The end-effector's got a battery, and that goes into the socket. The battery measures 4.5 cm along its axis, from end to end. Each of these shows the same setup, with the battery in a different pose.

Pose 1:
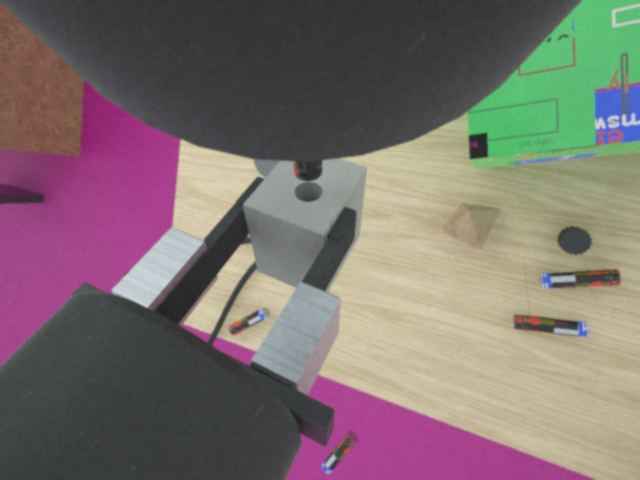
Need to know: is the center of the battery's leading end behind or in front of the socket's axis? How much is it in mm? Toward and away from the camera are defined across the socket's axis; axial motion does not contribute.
0 mm
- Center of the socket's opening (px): (308, 191)

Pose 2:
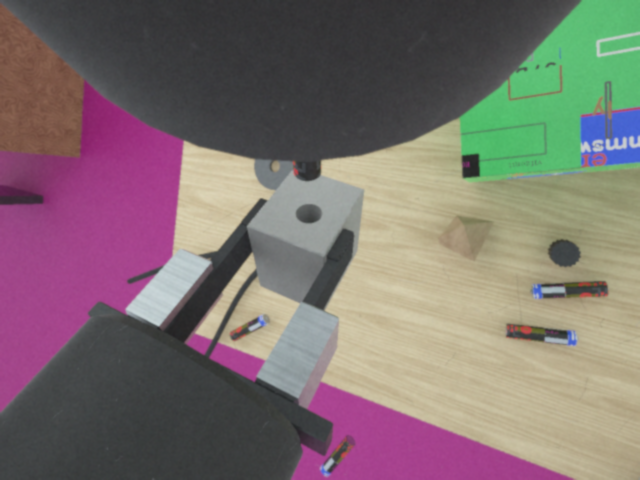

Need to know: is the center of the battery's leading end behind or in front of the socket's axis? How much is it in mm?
0 mm
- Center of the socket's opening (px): (309, 213)

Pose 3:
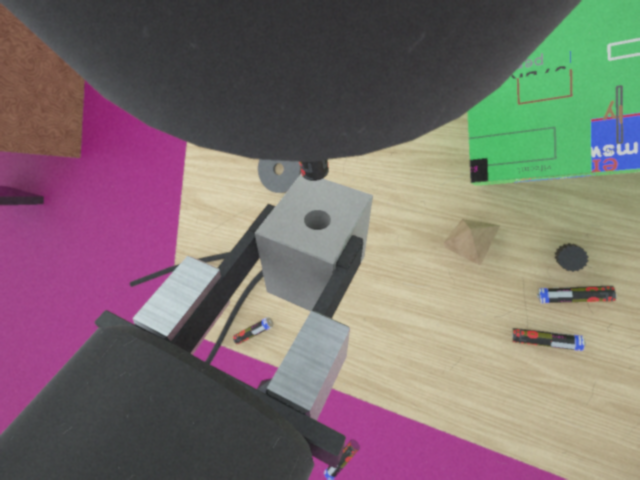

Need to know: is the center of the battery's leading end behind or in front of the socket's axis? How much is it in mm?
4 mm behind
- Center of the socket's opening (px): (317, 219)

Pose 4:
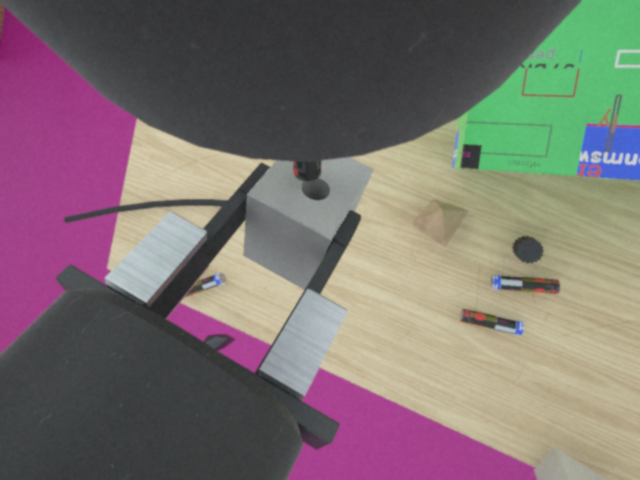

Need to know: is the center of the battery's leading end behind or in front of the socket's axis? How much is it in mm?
2 mm behind
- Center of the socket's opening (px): (315, 188)

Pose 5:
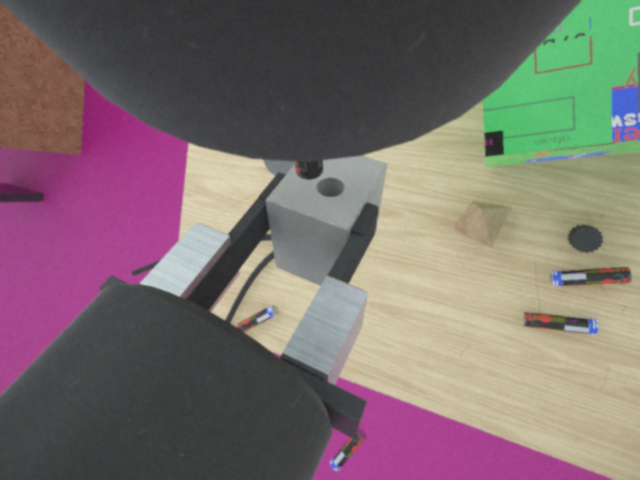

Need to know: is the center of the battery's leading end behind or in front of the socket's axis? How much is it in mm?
1 mm in front
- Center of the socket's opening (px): (330, 187)

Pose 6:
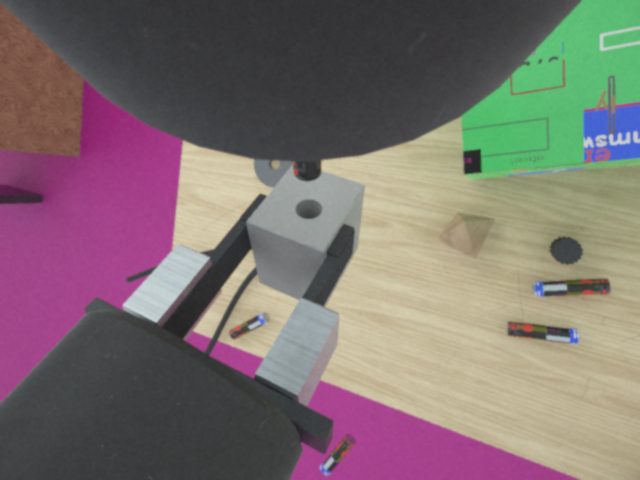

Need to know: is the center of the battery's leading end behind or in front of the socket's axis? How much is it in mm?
0 mm
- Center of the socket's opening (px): (308, 208)

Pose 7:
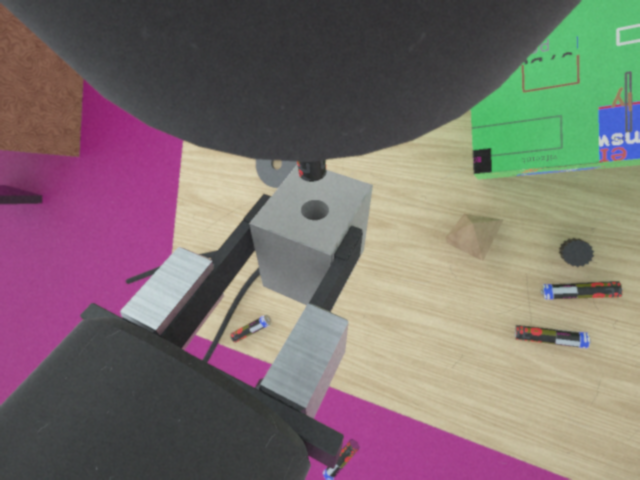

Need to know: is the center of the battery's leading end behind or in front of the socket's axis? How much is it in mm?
4 mm behind
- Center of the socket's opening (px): (314, 209)

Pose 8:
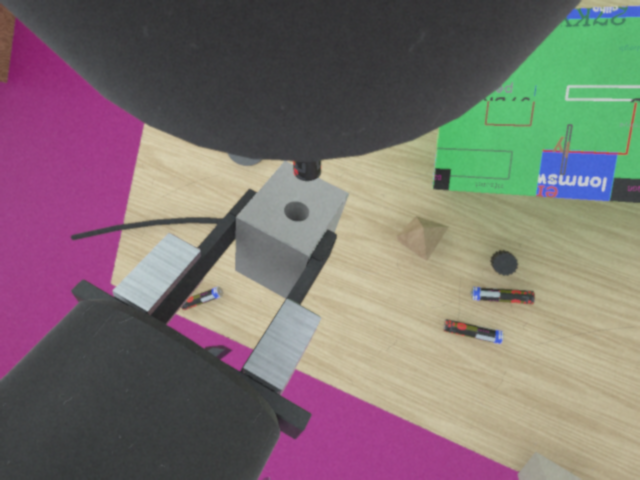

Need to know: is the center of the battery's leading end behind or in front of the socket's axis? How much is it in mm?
3 mm in front
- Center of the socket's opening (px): (296, 211)
